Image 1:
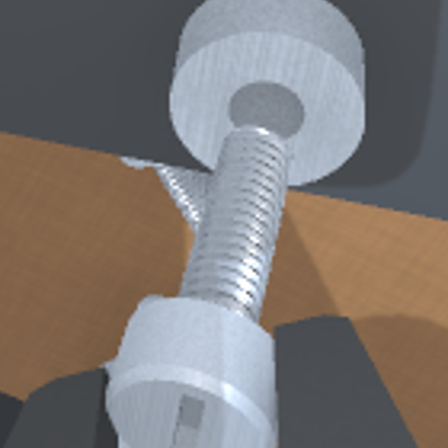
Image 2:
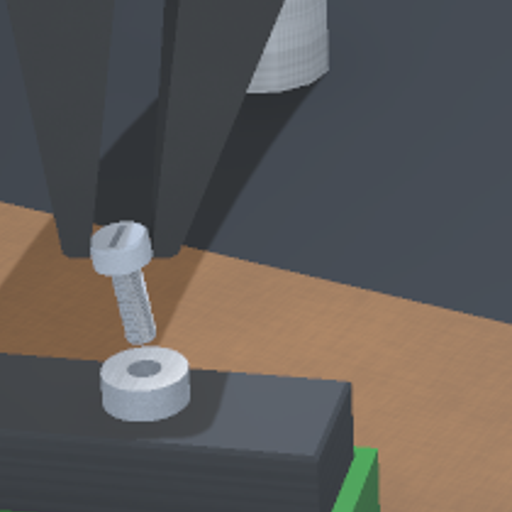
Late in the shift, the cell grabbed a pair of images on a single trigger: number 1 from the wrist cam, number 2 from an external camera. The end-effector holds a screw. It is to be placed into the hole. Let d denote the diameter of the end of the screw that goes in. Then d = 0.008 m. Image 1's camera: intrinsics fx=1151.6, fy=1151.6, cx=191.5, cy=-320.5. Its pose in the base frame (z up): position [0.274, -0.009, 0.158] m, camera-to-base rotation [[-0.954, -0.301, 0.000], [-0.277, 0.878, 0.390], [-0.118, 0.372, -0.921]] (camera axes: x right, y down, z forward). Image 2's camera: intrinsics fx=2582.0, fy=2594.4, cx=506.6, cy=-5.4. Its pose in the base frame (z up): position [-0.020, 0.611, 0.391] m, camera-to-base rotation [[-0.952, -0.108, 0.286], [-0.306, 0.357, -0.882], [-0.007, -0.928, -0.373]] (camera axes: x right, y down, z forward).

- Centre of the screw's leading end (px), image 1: (257, 151)
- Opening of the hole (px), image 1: (266, 112)
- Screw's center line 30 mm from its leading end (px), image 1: (188, 427)
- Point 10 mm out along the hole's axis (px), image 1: (261, 178)
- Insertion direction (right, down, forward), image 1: [0.12, -0.37, 0.92]
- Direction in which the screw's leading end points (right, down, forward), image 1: [0.25, -0.43, 0.87]
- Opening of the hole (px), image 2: (144, 368)
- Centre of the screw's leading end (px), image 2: (141, 336)
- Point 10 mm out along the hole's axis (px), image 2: (142, 334)
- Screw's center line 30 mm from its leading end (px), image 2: (117, 237)
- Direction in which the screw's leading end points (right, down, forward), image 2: [0.14, 0.89, 0.44]
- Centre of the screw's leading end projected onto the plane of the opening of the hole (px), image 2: (143, 364)
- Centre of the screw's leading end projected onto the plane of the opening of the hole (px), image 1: (262, 97)
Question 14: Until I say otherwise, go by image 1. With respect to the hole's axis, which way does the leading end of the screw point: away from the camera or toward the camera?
Toward
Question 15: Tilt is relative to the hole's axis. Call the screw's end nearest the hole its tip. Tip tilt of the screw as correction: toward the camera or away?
As correction, the tip should be tilted 5° away from the camera.
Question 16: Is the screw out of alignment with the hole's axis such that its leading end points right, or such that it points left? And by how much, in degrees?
Right, 7 deg
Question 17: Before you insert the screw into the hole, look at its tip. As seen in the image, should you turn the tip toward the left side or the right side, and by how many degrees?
The left side, 7 degrees
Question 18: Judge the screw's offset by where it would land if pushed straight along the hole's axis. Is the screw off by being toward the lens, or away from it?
Toward the lens, 2 mm.
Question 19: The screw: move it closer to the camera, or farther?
Farther
